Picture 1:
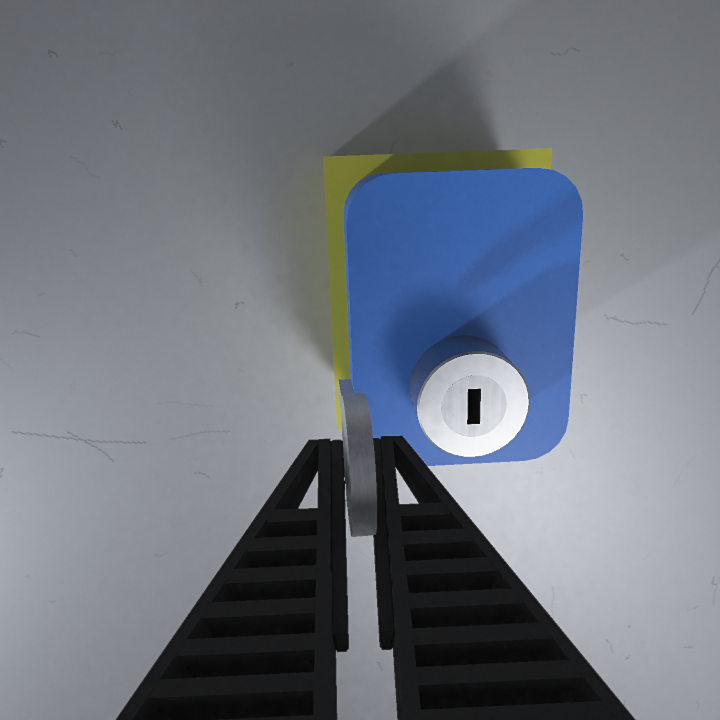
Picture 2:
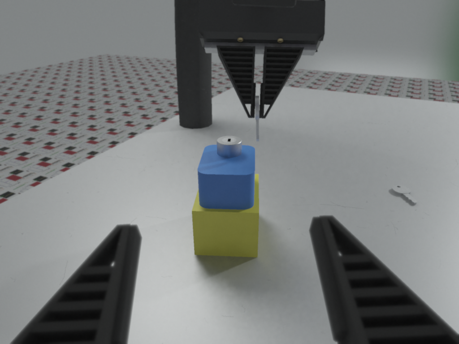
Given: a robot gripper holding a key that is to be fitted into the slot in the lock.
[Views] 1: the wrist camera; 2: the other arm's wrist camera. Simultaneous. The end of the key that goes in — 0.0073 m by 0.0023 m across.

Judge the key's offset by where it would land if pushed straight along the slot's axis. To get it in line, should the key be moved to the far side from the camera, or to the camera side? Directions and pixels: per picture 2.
To the far side from the camera, 5.8 mm.
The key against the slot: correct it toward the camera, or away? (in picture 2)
away
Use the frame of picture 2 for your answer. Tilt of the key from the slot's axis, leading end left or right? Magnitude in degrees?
Right, 2°
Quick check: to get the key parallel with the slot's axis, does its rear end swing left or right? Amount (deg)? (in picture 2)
Right, 2°
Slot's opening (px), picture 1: (474, 406)
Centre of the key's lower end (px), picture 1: (344, 391)
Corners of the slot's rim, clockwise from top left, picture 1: (467, 389), (481, 388), (480, 423), (467, 424)
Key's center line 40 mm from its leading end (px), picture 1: (363, 496)
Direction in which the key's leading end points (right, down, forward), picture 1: [-0.09, -0.29, 0.95]
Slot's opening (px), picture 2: (229, 140)
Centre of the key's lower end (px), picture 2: (257, 140)
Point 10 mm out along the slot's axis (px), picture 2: (229, 129)
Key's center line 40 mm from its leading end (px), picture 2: (257, 96)
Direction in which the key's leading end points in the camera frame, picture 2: [0.05, 0.89, 0.44]
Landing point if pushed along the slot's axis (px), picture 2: (257, 142)
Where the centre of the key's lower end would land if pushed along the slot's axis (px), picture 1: (344, 388)
